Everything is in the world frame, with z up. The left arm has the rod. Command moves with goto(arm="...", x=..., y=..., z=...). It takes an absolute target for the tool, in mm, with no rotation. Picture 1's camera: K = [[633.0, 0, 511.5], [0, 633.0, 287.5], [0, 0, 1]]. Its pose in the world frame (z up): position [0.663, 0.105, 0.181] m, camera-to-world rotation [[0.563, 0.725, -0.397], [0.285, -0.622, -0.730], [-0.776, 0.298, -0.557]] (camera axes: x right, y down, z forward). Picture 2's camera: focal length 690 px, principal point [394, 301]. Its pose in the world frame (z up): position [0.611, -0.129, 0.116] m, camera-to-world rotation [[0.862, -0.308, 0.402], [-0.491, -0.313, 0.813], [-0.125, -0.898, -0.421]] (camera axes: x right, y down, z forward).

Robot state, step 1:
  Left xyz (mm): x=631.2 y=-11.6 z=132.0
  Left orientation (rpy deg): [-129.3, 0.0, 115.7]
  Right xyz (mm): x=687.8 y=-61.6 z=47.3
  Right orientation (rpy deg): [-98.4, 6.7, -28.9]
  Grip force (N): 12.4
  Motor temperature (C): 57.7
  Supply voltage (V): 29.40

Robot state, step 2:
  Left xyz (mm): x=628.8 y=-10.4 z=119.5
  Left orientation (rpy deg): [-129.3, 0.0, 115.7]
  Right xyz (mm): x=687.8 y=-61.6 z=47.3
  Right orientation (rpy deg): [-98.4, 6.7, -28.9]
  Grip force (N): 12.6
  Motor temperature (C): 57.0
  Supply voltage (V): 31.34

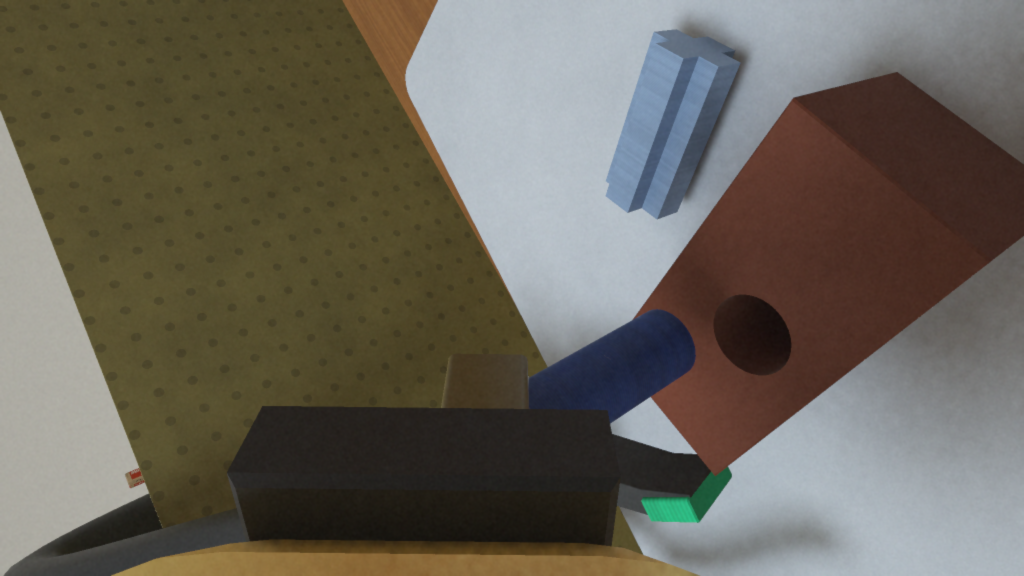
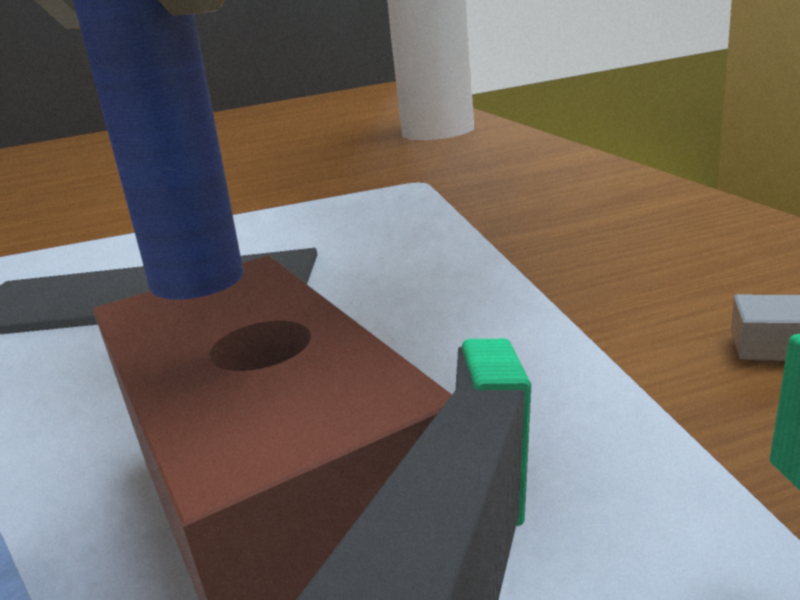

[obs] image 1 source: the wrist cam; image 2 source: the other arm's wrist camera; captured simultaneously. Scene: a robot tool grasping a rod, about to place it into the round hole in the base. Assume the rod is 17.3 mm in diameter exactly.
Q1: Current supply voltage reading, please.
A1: 31.34 V
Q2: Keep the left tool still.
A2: goto(arm="left", x=628.8, y=-10.4, z=119.5)
